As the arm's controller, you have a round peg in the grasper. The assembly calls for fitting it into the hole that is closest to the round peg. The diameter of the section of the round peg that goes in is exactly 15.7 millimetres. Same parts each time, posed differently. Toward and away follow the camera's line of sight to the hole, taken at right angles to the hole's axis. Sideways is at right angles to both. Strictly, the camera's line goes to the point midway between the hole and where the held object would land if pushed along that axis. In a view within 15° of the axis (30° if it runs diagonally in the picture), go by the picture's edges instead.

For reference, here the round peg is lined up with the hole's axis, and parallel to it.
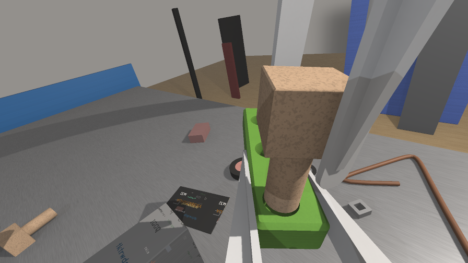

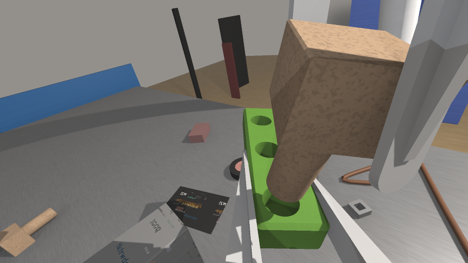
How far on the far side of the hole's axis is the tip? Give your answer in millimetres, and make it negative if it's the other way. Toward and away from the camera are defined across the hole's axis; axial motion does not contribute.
-3.7
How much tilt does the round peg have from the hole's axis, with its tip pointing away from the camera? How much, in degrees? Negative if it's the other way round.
9
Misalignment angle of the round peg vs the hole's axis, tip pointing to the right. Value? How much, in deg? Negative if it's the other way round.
-8
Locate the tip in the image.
(285, 184)
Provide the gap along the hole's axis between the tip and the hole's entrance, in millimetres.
14.2 mm

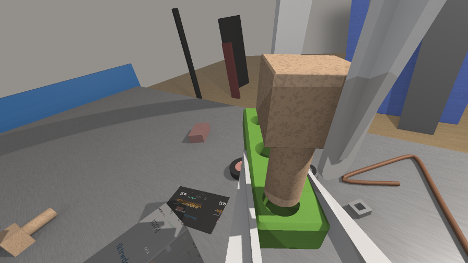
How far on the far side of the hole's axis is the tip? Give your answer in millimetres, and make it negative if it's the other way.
-0.3
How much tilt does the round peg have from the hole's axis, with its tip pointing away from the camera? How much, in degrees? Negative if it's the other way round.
0
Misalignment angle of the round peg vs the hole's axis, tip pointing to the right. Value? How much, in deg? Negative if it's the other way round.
0
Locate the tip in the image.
(281, 192)
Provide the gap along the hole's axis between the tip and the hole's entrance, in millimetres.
5.7 mm

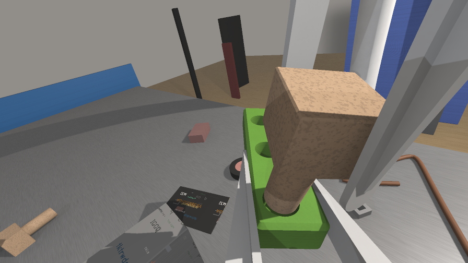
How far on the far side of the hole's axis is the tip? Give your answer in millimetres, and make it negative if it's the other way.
0.2
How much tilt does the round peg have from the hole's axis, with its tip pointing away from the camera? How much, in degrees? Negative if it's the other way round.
8
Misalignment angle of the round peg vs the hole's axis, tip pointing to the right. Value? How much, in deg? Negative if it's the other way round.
-7
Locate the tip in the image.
(280, 197)
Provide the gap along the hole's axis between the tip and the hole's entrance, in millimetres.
1.6 mm

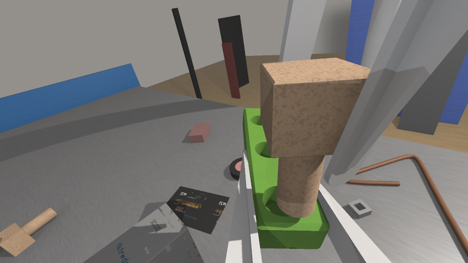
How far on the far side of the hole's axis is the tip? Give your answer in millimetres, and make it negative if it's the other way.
-2.4
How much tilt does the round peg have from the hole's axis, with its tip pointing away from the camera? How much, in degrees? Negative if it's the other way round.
0
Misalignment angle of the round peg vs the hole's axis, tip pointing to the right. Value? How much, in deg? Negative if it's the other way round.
6
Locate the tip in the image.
(295, 201)
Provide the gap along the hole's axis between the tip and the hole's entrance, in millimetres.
5.0 mm

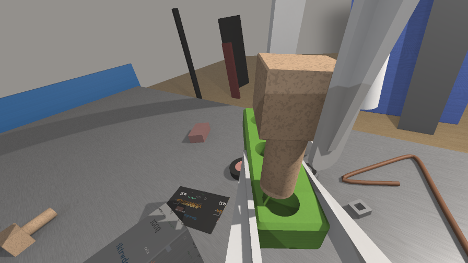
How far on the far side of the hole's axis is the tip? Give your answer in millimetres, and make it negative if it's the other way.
3.4
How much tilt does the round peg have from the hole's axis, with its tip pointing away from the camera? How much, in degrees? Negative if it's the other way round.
-1
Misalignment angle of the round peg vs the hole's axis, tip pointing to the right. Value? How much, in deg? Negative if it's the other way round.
0
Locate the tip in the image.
(276, 185)
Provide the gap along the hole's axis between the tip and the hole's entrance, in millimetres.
5.0 mm

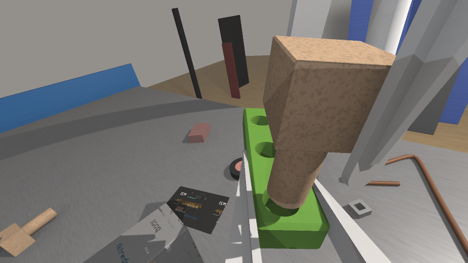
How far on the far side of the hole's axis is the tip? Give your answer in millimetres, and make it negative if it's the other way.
-4.3
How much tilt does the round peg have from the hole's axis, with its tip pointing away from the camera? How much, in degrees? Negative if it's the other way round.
4
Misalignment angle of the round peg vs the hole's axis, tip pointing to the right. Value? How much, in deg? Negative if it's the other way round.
-3
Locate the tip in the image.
(286, 191)
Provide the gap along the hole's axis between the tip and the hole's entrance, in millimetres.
10.9 mm
